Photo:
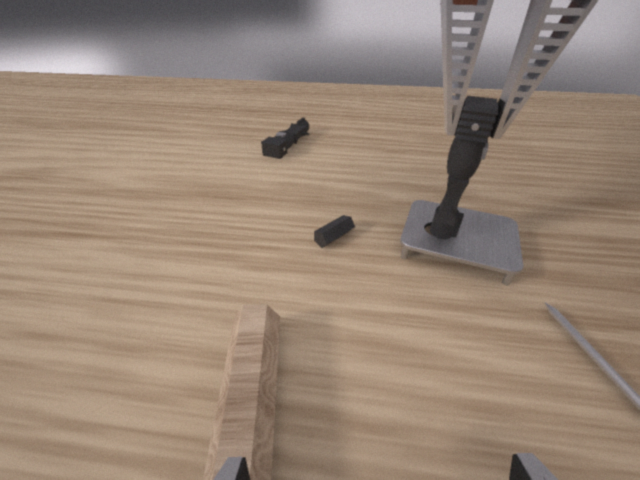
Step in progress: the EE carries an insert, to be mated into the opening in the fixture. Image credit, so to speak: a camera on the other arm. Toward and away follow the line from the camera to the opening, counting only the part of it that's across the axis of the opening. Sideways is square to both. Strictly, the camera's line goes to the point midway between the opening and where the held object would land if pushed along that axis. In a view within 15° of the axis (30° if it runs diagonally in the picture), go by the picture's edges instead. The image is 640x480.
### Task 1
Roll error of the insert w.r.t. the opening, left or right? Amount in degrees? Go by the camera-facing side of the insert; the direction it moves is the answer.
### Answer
1° left

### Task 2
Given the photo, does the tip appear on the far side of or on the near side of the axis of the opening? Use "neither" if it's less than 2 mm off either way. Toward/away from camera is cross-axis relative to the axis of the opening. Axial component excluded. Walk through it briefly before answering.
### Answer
Tip at [441, 232], opening at [437, 229]
Gap along the axis ≈ 0.2 mm
Pushed straight in, it lands at [441, 232]
Its miss has a component of 2.5 px to the near side
Scale that way ≈ 0.78 px/mm
Offset = 2.5 / 0.78 = 3.2 mm
So: near side

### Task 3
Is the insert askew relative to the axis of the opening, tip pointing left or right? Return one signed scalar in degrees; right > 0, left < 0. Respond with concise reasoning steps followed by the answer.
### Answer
Tip at [441, 232]
50 mm back along its center line: [460, 169]
If it were straight, that would be at [460, 169]
The difference has a component of 0.0 px right
At about 1.71 px/mm, that's 0.0 / 1.71 = 0.0 mm
Its back end leans asin(0.0 / 50) = 0° that way
So: 0

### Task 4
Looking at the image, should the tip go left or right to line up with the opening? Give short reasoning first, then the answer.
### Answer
Tip at [441, 232], opening at [437, 229]
Gap along the axis ≈ 0.2 mm
Pushed straight in, it lands at [441, 232]
Its miss has a component of 4.9 px right
Scale that way ≈ 1.45 px/mm
Offset = 4.9 / 1.45 = 3.4 mm
So: left
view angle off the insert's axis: 55°
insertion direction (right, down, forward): [-0.01, 0.78, 0.63]
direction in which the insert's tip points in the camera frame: [-0.01, 0.78, 0.63]
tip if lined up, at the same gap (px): [437, 229]
